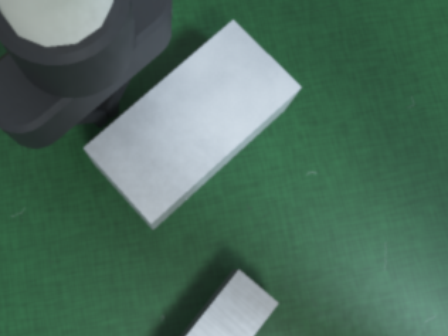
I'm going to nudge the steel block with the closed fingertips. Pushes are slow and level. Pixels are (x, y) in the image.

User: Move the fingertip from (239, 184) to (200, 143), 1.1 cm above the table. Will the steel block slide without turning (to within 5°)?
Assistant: Yes
